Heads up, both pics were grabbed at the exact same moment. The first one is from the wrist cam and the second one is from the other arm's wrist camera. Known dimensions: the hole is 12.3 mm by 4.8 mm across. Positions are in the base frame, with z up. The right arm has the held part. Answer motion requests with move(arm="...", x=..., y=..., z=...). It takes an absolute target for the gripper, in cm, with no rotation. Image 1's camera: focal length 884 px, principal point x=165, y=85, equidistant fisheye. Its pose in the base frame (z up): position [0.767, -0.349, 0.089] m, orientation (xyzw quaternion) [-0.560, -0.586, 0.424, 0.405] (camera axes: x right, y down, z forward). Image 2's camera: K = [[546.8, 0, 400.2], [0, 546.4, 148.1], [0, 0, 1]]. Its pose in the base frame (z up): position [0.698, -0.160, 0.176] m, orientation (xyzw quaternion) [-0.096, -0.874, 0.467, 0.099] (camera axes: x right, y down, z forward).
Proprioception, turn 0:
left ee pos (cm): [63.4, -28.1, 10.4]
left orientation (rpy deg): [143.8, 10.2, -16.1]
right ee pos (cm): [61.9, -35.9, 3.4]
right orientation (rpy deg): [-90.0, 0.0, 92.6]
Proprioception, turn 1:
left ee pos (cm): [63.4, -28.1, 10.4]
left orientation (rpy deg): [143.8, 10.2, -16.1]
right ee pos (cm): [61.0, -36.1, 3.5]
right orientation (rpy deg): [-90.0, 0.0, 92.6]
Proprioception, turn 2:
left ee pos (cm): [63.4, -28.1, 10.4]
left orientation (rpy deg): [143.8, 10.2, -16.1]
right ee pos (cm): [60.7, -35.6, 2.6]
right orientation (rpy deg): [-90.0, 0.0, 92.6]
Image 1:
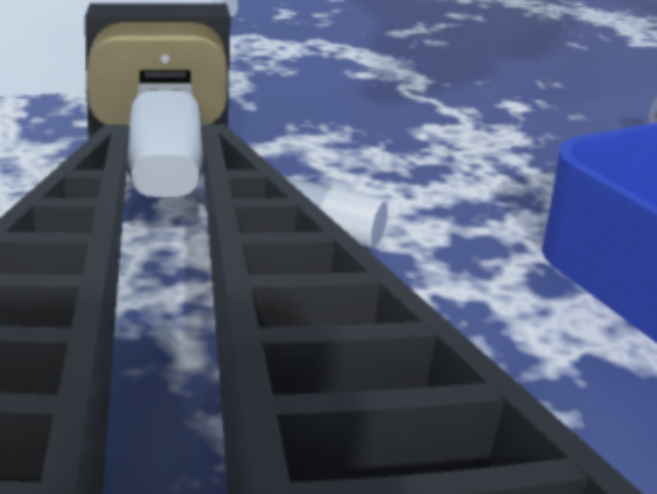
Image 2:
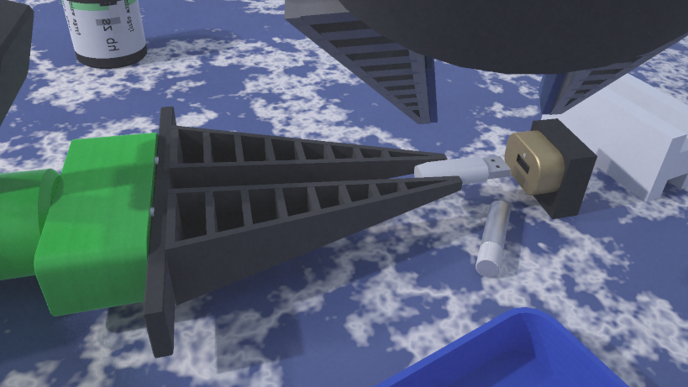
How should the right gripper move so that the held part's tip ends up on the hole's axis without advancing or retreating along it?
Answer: move(arm="right", x=60.7, y=-35.6, z=2.6)
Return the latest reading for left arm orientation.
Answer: [143.8, 10.2, -16.1]
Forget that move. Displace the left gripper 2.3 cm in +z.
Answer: move(arm="left", x=63.4, y=-28.1, z=12.7)
